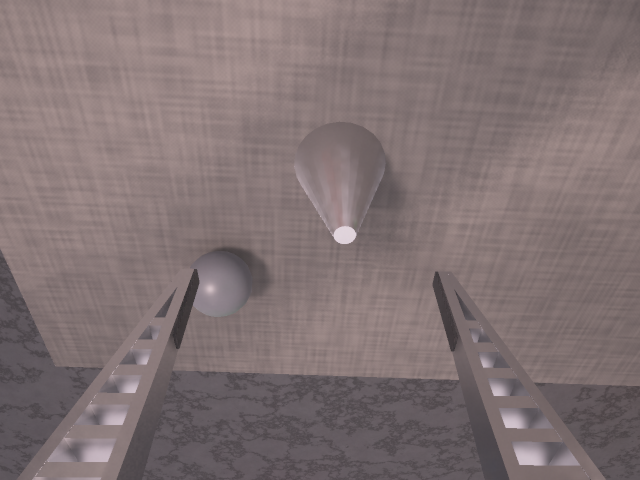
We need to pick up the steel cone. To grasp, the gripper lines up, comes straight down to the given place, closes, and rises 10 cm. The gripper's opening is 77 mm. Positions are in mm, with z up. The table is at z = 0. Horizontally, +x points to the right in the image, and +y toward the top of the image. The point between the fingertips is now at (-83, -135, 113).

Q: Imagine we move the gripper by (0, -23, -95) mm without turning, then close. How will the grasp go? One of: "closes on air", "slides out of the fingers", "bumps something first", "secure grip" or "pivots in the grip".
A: secure grip

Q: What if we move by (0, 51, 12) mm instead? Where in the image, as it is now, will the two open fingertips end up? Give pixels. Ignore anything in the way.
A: (154, 150) and (474, 154)

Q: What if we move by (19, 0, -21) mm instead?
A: (263, 236) and (475, 239)

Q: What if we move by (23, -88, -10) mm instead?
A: (283, 404) and (449, 405)

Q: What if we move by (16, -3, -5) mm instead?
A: (251, 272) and (477, 274)

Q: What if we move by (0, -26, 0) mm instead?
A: (210, 329) and (423, 331)

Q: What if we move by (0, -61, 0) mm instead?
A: (222, 387) and (411, 389)

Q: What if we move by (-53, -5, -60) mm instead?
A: (108, 190) and (284, 192)
